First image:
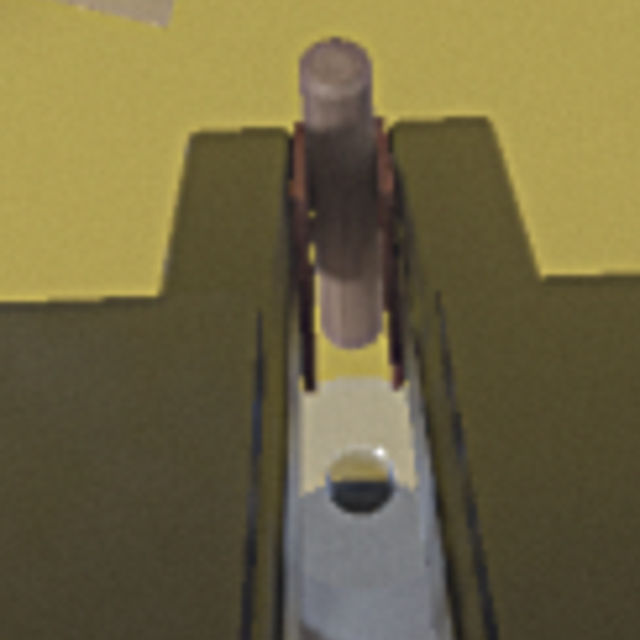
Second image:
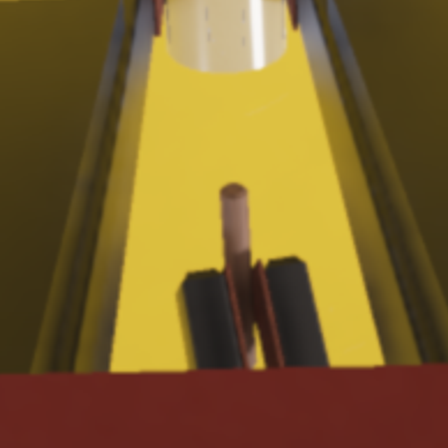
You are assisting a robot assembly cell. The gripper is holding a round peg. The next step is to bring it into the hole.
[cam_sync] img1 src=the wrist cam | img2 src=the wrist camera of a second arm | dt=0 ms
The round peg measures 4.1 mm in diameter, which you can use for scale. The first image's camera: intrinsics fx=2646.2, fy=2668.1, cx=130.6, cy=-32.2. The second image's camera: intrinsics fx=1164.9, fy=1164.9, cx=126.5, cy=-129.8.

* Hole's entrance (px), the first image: (360, 480)
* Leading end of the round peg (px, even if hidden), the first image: (352, 325)
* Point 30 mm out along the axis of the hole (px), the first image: (348, 265)
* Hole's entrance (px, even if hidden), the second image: (226, 46)
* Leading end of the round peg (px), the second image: (233, 188)
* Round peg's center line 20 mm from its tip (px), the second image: (240, 308)
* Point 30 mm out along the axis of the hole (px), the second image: (236, 236)
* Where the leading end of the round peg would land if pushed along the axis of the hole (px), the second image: (226, 45)
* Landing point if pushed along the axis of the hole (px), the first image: (360, 478)
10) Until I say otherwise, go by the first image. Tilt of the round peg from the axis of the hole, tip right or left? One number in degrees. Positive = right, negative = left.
0
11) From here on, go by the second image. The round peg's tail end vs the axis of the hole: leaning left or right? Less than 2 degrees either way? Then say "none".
none
